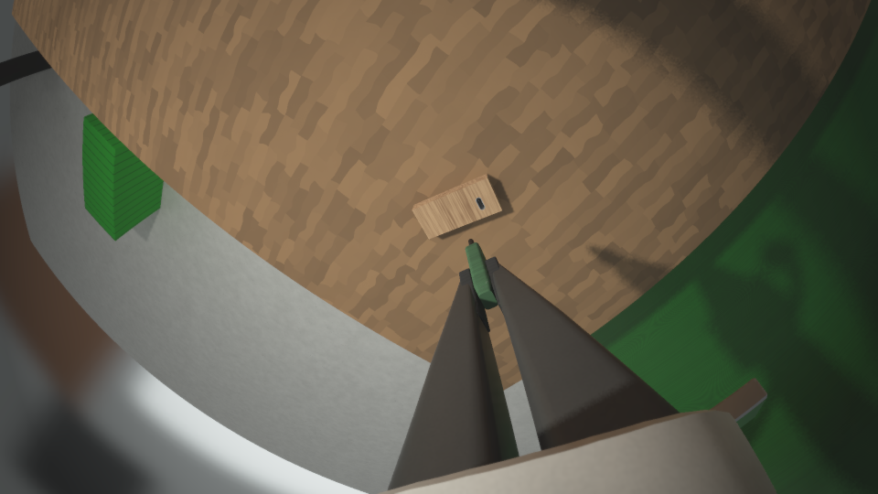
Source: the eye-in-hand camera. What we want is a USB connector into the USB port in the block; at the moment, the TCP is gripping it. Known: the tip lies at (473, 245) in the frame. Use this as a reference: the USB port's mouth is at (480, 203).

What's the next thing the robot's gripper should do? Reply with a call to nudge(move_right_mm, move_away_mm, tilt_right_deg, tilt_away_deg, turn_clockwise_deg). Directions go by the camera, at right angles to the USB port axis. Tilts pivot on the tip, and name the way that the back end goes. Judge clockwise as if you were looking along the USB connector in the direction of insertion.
nudge(4.1, 10.1, -8, 3, 0)

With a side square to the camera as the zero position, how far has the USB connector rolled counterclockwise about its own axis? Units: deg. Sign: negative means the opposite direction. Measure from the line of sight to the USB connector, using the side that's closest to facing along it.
+10
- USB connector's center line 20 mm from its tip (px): (479, 268)
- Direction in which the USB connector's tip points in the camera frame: [-0.04, -0.47, 0.88]
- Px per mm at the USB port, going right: 1.5
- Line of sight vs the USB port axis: 24 deg
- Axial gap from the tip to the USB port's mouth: 71 mm
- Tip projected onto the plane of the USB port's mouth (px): (474, 189)
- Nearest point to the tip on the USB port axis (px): (481, 263)
